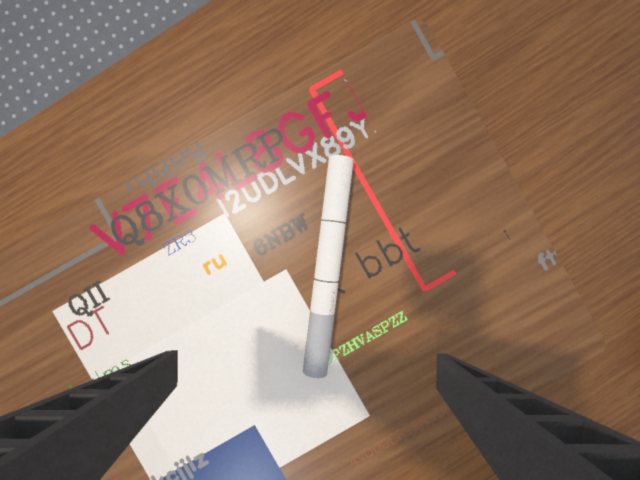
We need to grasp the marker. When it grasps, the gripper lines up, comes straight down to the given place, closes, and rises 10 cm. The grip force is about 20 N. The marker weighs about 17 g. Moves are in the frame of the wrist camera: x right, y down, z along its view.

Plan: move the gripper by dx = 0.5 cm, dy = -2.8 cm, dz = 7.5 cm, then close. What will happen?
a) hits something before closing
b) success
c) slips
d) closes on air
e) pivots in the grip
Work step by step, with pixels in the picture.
Open fingertips: (238, 278) and (401, 280)
Their height above the table: 0.7 cm
Way in: clear.
The fingers overlap it by 1.0 cm from their tips.
Width at the pads: 1.7 cm
Once gripped, the pads press on it head-on.
Weight: about 17 g
Center of mass: (328, 266), 0.9 cm horizontally from the middle of where it's gripped
The pads can hold that.
Answer: b

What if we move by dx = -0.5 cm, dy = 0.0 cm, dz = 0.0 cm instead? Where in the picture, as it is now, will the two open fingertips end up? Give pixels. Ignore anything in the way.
(165, 369) and (423, 372)

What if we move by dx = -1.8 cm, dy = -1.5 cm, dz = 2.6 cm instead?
(166, 315) and (381, 318)

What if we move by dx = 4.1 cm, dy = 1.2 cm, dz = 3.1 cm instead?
(285, 365) and (493, 368)

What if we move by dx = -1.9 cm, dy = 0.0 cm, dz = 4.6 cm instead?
(181, 334) and (372, 336)

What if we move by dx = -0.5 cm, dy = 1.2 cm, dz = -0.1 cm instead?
(163, 398) and (424, 401)

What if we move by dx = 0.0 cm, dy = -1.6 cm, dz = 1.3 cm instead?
(190, 320) and (425, 324)

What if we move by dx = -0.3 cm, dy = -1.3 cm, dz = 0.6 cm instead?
(177, 332) and (425, 336)
